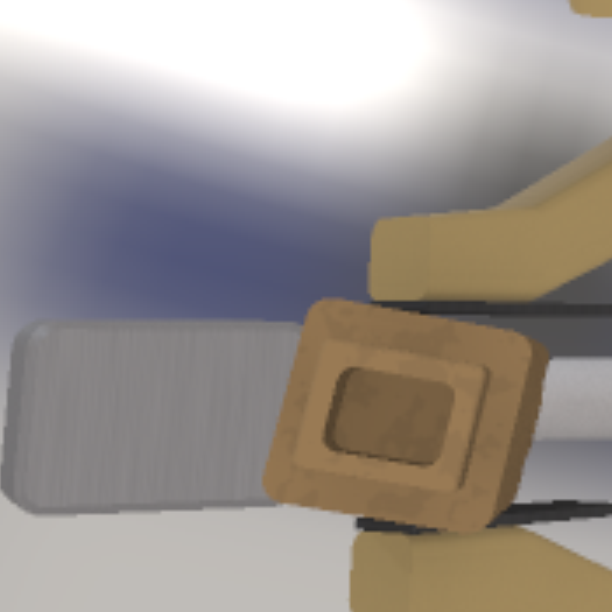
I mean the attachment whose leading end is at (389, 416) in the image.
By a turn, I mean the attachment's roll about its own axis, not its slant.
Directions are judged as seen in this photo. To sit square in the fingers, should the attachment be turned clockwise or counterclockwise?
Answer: Counterclockwise
